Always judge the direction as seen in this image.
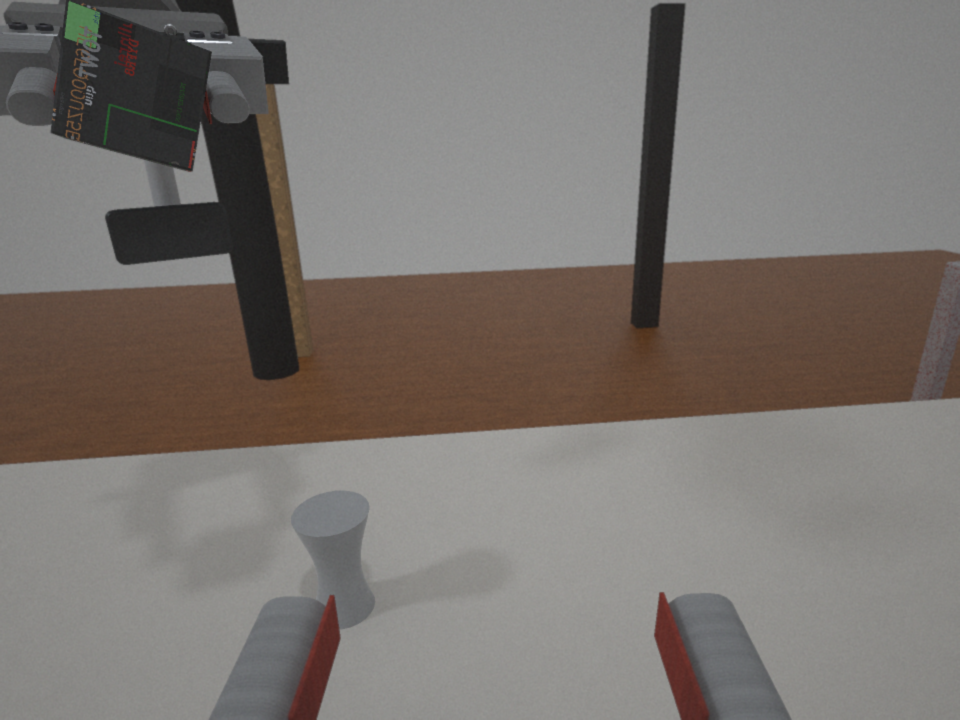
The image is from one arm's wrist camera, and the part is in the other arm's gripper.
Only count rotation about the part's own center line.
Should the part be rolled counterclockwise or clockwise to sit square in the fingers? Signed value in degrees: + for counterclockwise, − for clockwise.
+19
